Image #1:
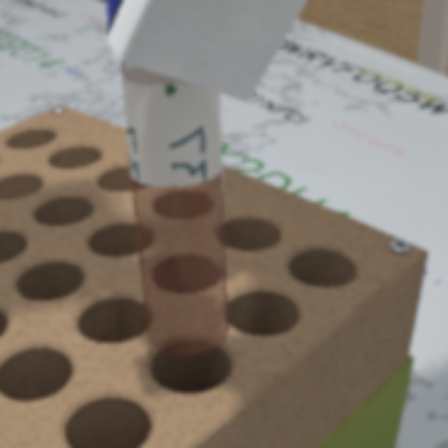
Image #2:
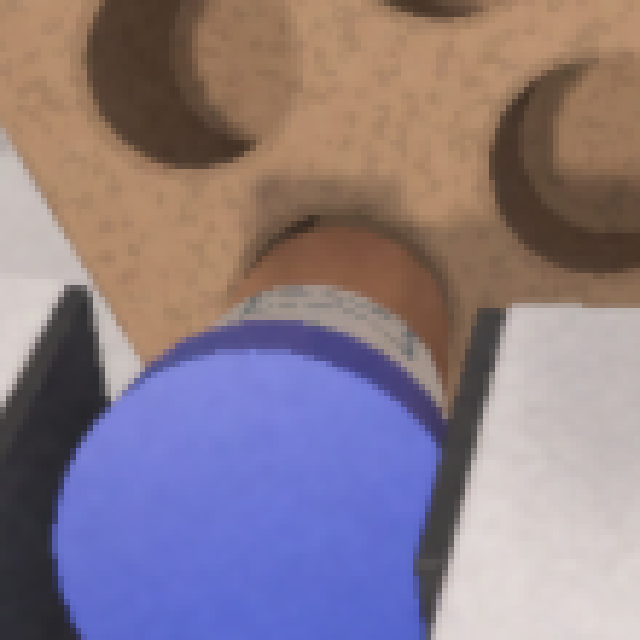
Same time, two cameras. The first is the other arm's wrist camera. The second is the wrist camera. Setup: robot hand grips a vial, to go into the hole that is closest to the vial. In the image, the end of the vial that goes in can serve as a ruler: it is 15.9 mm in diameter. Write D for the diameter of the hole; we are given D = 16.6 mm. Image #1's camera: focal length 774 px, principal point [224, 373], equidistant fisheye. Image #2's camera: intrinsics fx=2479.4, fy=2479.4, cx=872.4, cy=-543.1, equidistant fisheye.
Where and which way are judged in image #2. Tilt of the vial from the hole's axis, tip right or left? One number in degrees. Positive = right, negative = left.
-6
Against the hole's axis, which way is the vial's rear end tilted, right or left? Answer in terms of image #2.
right
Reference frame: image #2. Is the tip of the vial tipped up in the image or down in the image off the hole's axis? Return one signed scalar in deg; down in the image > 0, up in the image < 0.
0
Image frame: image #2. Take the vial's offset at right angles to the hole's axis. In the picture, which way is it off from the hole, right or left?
right
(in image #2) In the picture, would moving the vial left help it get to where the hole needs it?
Yes
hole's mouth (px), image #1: [190, 362]
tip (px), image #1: [188, 334]
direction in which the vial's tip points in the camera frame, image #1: [0.03, 0.80, 0.61]
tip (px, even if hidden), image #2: [341, 332]
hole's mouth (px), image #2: [342, 319]
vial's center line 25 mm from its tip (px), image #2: [322, 388]
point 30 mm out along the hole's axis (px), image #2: [274, 382]
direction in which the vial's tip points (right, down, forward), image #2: [-0.16, 0.20, 0.97]
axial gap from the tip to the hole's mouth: 6.5 mm
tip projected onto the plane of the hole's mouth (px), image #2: [354, 320]
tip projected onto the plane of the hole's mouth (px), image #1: [189, 359]
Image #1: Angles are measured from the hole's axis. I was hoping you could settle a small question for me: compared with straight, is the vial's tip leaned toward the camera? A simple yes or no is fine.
Yes
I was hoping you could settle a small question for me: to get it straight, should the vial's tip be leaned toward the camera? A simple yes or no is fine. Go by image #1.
No
